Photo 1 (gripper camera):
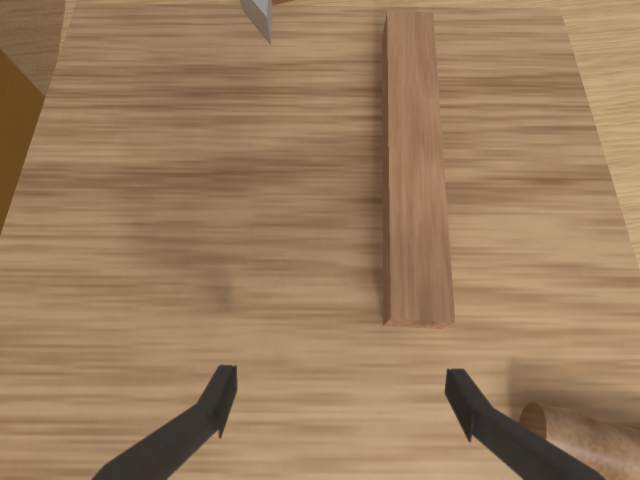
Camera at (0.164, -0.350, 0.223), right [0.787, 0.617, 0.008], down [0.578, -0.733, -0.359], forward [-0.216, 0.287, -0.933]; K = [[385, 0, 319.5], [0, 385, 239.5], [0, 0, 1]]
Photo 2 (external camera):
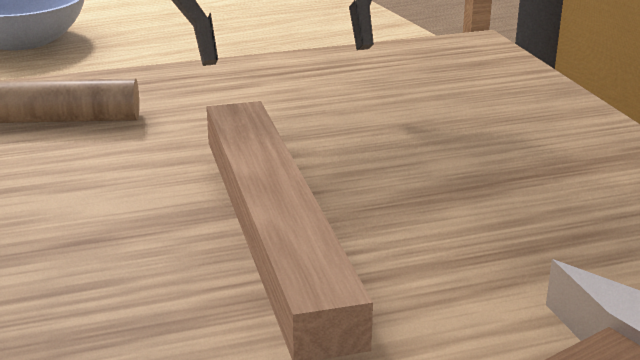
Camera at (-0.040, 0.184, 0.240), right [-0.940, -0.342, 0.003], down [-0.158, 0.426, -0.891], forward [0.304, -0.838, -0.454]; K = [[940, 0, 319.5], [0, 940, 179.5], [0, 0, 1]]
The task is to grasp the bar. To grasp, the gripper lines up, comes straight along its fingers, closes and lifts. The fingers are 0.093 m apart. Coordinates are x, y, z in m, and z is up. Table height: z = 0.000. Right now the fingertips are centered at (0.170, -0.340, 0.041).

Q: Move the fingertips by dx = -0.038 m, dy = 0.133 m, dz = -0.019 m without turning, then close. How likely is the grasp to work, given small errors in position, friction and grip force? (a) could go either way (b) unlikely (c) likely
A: c

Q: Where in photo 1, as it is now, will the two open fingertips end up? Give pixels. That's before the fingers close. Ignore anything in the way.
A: (345, 155) and (496, 158)

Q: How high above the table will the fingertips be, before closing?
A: 0.022 m
